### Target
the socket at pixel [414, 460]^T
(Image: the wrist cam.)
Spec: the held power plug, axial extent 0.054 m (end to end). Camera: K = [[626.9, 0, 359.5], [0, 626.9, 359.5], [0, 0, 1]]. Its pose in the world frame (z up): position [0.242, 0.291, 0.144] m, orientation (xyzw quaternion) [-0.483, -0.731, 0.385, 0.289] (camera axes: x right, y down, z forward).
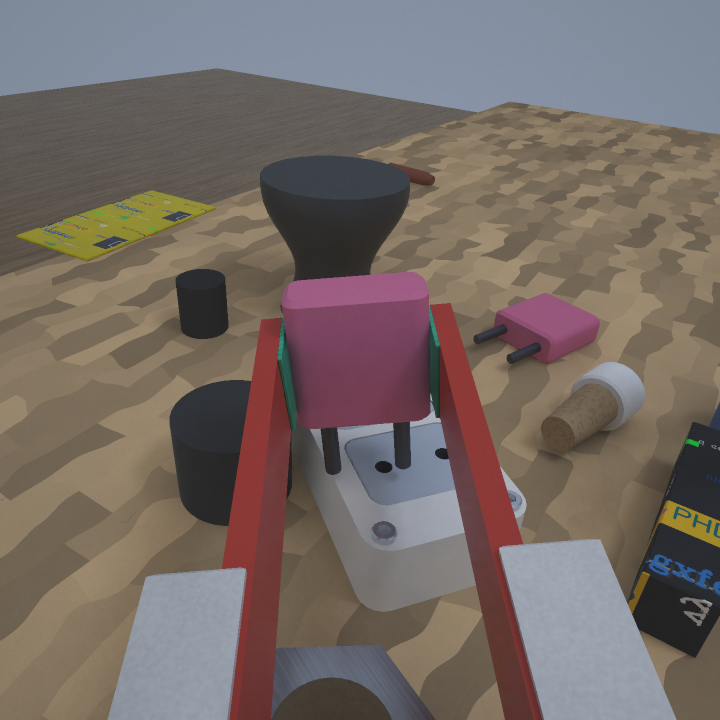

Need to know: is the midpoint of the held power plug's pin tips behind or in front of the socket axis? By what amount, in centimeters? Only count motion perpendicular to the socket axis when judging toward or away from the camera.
1.02 cm in front
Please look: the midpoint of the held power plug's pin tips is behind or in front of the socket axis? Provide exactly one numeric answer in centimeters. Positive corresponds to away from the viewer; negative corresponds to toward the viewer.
-1.02
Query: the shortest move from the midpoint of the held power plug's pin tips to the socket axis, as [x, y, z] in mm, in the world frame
[-13.1, 9.4, 0.0]
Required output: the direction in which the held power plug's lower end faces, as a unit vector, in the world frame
[-0.01, 0.12, -0.99]
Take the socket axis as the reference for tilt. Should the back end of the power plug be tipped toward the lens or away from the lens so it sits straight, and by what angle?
Toward the lens, 2°
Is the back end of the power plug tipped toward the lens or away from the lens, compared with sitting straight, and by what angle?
Away from the lens, 2°
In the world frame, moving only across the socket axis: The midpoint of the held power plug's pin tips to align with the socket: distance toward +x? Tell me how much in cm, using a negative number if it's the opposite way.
-1.31
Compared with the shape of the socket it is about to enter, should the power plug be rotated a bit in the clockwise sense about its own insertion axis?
No
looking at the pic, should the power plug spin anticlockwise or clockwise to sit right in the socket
anticlockwise
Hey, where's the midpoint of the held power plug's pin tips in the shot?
(368, 468)
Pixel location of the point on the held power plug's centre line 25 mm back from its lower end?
(362, 391)
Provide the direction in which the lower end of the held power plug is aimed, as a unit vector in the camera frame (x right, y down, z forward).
[0.07, 0.86, 0.50]
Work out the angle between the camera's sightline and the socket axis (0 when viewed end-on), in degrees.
49
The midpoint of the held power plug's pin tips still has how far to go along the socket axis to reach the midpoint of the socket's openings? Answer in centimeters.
0.42 cm
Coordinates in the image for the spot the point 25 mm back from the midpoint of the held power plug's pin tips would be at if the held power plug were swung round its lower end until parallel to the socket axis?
(374, 393)
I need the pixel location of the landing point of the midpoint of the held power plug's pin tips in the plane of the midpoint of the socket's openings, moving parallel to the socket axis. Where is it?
(367, 479)
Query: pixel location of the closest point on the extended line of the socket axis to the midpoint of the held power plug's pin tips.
(415, 448)
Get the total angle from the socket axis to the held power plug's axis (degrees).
7
